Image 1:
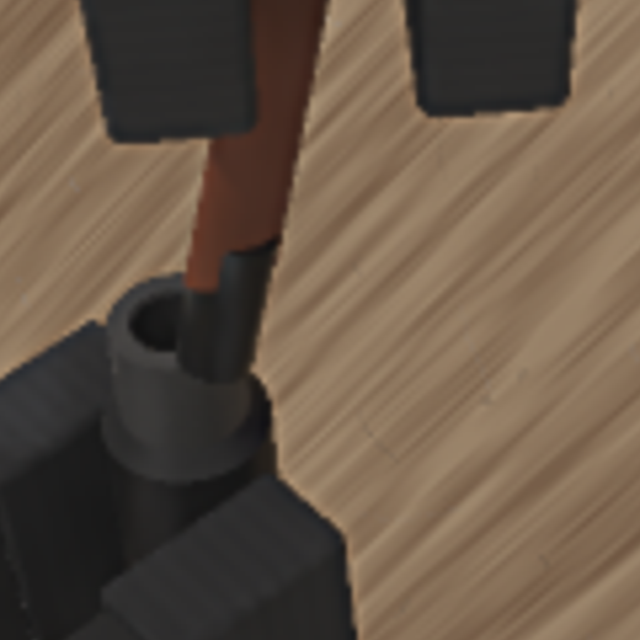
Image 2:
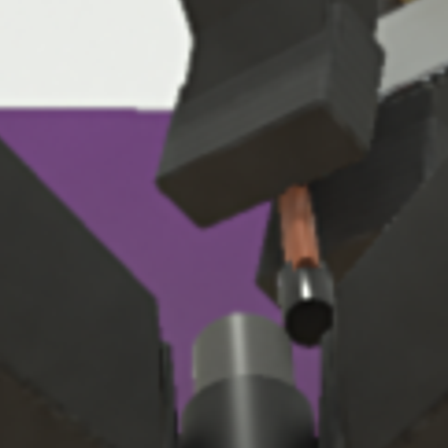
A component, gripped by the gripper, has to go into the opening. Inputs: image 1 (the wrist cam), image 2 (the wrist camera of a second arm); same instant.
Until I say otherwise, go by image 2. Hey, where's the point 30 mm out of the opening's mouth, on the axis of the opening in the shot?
x=229, y=162

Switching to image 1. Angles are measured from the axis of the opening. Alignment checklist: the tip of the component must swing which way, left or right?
right

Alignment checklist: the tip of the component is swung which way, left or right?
left

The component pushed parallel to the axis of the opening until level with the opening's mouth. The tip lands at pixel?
x=216, y=381

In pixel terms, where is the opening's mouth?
x=173, y=320

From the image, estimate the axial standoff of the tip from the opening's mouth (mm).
2 mm

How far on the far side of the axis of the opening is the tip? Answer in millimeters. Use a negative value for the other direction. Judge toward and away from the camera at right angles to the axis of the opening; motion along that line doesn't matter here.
-6

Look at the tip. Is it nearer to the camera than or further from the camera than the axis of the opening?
nearer

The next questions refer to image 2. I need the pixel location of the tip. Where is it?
x=310, y=323

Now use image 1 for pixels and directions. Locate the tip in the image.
x=214, y=361

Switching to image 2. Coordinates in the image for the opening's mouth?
x=242, y=352

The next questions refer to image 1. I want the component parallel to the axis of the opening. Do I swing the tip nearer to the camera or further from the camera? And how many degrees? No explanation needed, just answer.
further, 9°

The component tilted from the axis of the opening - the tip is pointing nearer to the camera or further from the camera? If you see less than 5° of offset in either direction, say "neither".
nearer

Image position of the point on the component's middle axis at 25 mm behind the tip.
x=276, y=36

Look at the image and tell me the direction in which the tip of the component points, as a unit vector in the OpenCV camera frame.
[-0.18, 0.85, 0.50]

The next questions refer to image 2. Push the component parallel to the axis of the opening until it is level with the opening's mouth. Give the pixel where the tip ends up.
x=312, y=337

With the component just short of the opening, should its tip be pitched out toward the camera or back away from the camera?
Back away from the camera

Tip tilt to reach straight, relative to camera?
17° away from the camera.
